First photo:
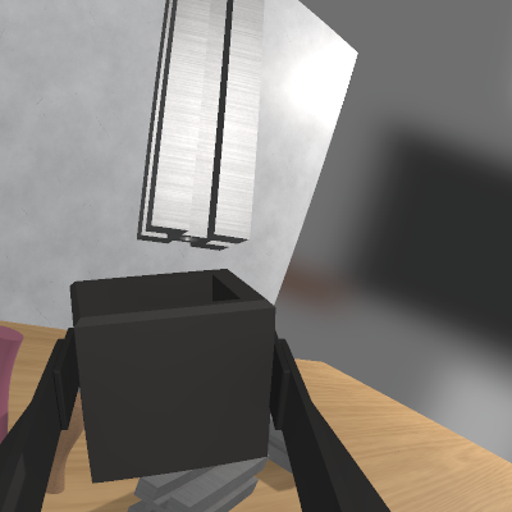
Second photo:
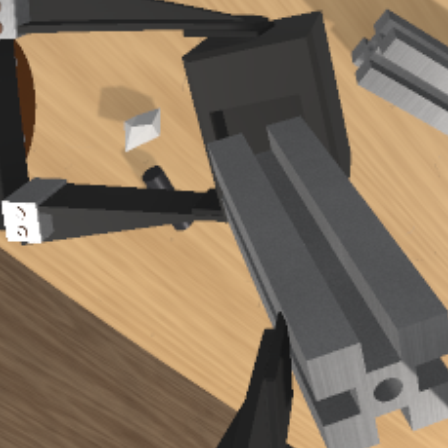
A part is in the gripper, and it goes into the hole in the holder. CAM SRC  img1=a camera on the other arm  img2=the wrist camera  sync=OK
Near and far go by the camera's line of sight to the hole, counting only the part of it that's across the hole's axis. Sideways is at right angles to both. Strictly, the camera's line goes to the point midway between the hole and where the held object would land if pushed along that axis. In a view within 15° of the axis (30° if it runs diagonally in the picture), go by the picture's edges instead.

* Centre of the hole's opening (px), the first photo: (180, 289)
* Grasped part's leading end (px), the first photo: (189, 239)
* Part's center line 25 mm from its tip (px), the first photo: (196, 165)
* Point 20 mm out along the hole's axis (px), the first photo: (178, 228)
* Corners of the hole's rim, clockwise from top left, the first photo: (127, 281), (212, 274), (241, 298), (141, 308)
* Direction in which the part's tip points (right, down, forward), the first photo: [-0.10, 0.99, -0.03]
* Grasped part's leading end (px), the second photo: (263, 171)
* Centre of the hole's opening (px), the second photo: (264, 147)
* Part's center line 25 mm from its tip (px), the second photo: (283, 207)
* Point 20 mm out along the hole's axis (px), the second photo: (256, 165)
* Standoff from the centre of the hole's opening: 16.1 mm
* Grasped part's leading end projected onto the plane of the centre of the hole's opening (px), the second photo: (269, 156)
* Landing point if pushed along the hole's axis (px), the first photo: (190, 287)

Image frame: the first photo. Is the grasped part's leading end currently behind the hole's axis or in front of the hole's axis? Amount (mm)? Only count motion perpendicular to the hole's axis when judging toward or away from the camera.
1.9 mm behind

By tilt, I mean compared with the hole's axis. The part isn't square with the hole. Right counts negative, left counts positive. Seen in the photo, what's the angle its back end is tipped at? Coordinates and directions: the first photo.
-7°

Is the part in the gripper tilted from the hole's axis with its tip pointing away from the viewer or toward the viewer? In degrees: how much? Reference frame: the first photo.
21 deg toward

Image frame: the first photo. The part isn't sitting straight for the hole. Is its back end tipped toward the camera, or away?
Away

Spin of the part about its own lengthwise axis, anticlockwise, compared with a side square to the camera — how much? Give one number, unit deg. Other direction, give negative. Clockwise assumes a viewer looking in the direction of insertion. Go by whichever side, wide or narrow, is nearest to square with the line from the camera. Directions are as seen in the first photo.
+13

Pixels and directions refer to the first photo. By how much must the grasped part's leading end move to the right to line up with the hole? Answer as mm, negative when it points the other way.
-3.3

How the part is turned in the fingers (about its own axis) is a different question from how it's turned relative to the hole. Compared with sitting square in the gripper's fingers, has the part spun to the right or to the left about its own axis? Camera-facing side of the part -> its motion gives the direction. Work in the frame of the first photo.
Right

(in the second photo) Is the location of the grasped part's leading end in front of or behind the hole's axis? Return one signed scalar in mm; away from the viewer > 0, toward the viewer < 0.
+2.3

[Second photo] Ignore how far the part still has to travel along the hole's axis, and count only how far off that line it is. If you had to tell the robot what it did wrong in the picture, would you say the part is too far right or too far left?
I'd say it's too far right.
